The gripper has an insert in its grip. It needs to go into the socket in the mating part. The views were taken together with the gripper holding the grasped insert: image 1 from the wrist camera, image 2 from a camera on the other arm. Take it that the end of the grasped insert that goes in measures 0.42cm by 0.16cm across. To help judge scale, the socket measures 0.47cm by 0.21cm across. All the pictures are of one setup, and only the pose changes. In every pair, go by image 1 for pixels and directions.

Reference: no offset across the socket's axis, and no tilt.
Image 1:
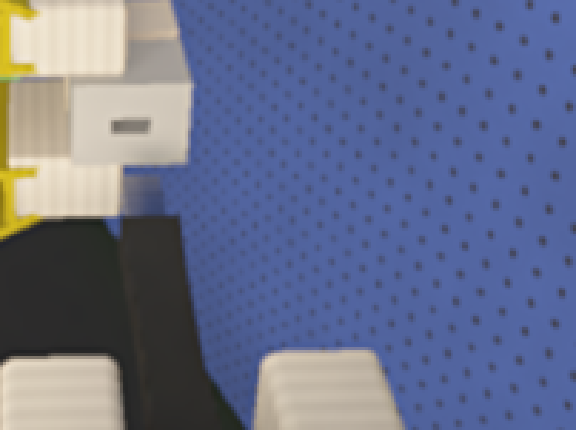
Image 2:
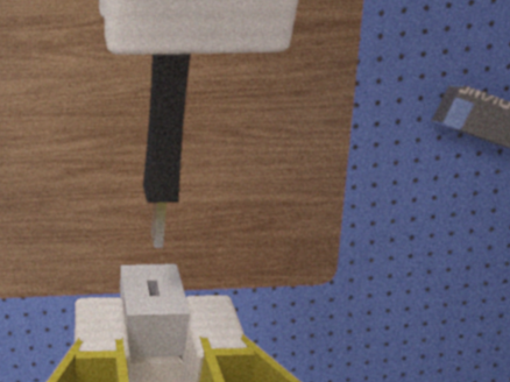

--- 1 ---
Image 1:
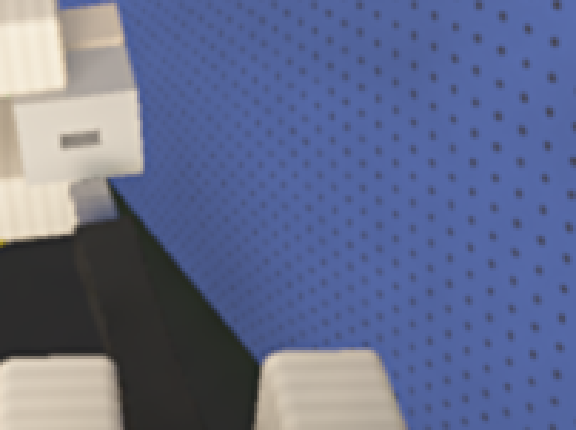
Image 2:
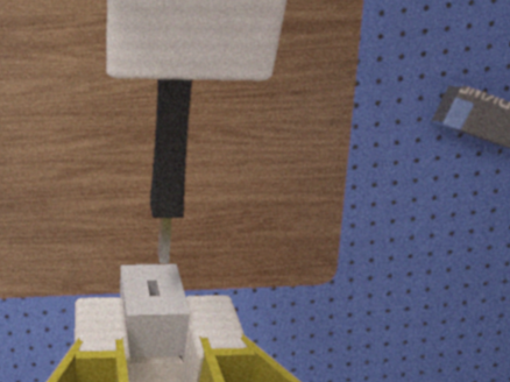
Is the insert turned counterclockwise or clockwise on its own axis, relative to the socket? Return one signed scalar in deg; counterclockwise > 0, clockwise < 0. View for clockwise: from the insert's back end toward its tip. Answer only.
-2

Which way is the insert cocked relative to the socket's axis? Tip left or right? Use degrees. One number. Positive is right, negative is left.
-5
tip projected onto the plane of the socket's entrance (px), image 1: (80, 149)

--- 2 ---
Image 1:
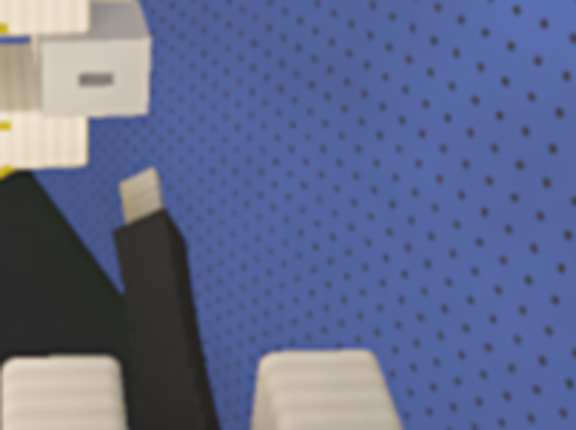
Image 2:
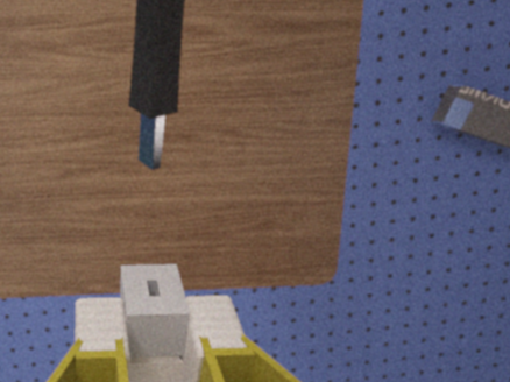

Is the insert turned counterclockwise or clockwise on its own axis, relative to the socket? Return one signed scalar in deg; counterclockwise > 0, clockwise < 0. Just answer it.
+29

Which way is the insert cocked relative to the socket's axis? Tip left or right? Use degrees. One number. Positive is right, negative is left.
+3

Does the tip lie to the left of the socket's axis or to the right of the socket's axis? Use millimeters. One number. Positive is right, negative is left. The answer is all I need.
+2.4
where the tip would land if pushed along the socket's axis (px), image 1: (111, 66)

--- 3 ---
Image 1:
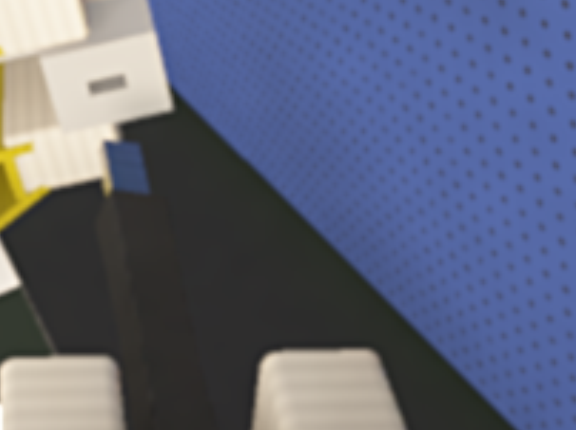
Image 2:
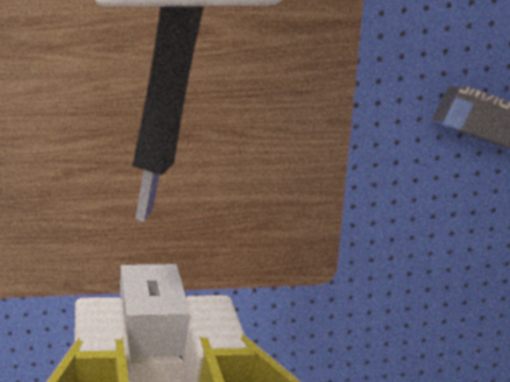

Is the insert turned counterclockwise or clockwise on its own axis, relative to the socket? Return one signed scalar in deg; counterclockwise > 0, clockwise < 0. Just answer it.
-30

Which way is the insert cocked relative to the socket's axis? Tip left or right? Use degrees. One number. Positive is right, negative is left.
-1
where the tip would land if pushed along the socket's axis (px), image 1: (105, 67)
